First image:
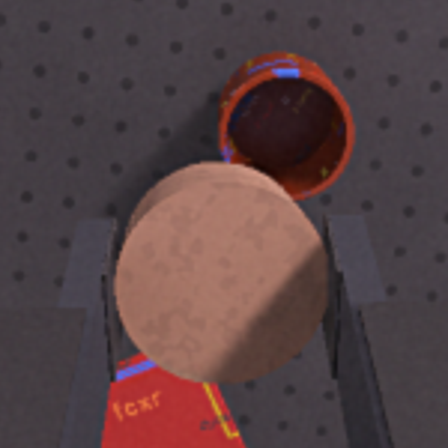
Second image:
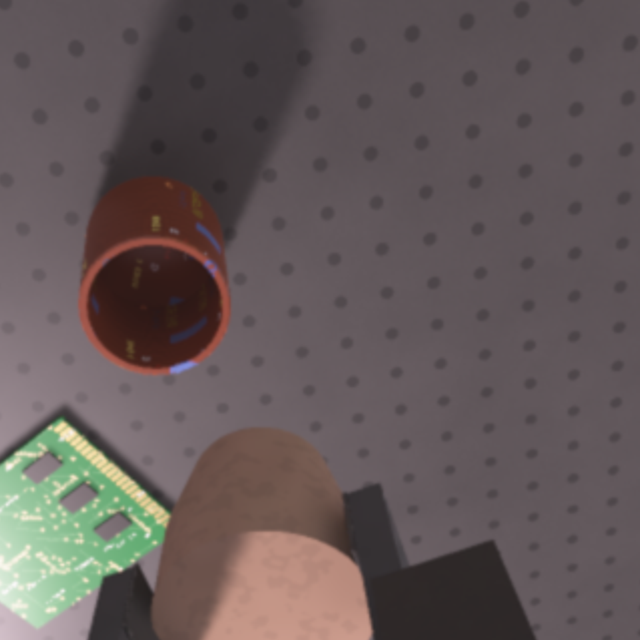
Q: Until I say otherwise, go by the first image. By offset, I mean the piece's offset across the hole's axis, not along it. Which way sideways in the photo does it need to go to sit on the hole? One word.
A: right
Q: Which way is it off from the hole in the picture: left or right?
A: Left
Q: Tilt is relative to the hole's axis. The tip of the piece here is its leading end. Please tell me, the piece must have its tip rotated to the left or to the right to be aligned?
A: To the right.
